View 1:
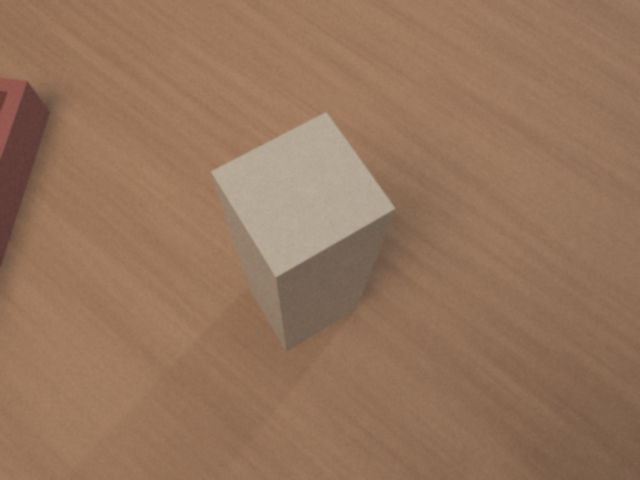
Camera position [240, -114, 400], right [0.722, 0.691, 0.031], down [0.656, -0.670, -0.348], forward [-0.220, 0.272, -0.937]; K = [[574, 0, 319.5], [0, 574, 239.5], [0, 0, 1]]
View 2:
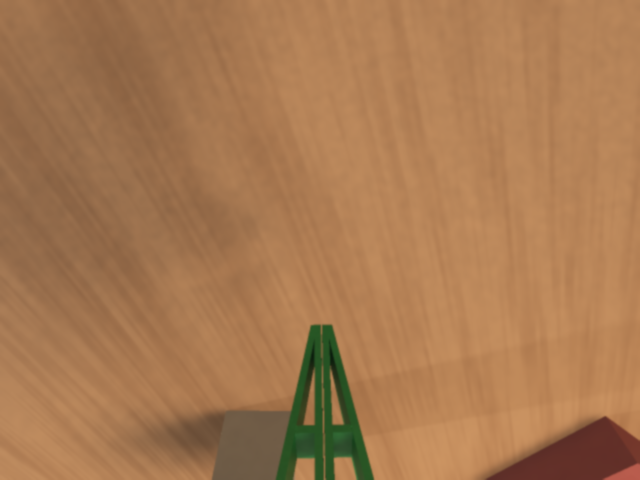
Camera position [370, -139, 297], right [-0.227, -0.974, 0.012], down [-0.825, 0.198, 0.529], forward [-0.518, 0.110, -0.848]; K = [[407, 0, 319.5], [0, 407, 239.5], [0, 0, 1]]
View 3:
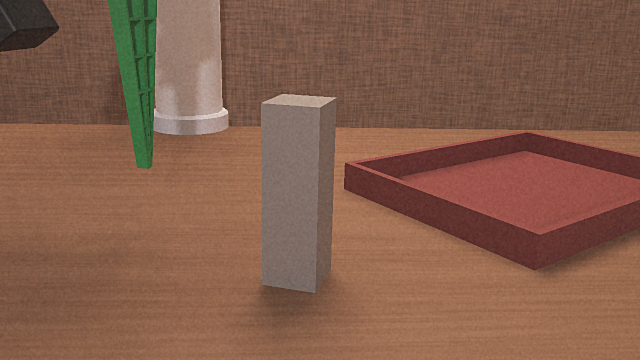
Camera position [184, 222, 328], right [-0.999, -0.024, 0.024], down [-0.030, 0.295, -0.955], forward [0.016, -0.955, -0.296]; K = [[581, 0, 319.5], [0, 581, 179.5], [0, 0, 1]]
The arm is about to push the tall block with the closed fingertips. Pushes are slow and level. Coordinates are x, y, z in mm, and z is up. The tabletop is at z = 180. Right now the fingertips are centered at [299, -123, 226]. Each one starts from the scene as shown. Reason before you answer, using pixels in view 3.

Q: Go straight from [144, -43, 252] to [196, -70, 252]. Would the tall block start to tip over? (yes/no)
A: Center of mass: [298, 192]
Path: [415, 169] to [307, 151]
The push is 72 mm up, and the edge of the base is 16 mm past the center of mass.
Tipping takes table friction over about 0.2, and most tables have more.
Answer: yes

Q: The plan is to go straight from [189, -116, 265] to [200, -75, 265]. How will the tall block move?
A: Center of mass: [298, 192]
Path: [323, 112] to [301, 126]
The push is 85 mm up, and the edge of the base is 16 mm past the center of mass.
Tipping takes table friction over about 0.2, and most tables have more.
Answer: It starts to tip over.
